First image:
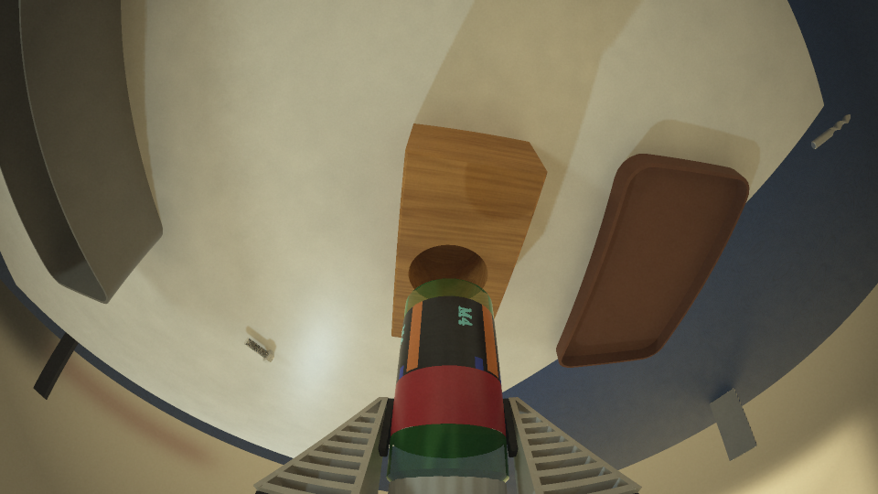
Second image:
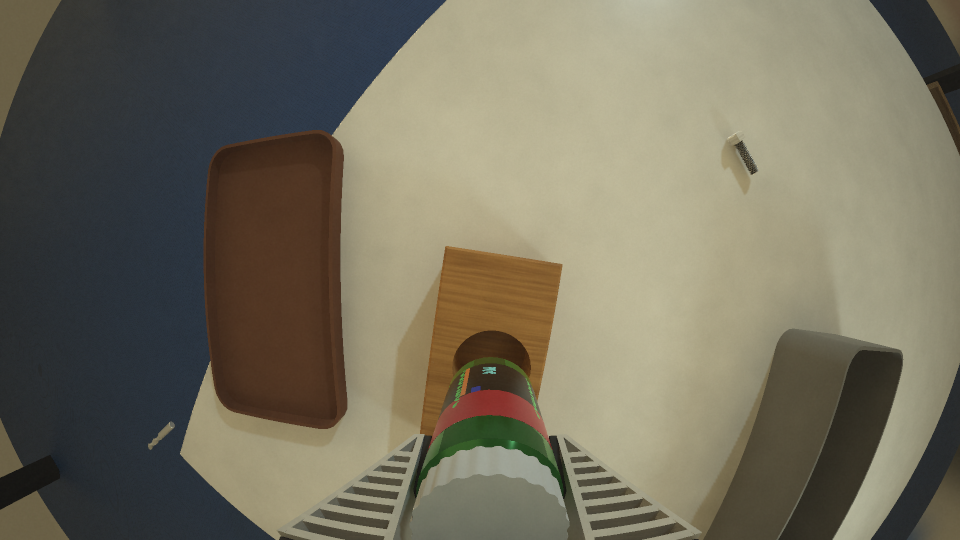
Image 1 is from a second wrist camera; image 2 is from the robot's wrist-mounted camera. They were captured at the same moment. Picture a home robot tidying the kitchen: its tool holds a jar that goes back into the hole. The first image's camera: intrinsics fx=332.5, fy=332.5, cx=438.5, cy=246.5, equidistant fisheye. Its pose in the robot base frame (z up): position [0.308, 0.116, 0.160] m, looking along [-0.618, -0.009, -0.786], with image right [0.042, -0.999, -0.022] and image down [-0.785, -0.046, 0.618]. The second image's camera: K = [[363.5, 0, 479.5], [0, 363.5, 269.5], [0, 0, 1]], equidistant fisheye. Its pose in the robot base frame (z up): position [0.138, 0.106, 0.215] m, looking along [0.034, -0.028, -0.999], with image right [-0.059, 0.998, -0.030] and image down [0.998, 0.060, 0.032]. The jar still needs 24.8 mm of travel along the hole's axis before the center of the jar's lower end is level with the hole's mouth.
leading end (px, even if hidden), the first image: (448, 306)
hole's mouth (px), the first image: (448, 276)
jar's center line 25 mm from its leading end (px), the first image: (448, 354)
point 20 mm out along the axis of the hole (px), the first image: (448, 306)
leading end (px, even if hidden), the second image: (490, 396)
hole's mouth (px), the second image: (491, 368)
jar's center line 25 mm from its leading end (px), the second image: (490, 419)
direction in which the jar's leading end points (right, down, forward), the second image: [0.03, -0.03, 1.00]
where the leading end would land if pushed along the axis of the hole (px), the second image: (490, 378)
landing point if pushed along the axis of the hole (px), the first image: (448, 268)

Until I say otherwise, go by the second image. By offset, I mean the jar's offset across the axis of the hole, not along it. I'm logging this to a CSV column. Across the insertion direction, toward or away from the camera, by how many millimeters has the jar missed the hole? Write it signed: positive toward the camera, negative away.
-5.2

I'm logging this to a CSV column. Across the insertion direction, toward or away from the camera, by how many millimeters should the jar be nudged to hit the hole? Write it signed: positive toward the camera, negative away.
5.2
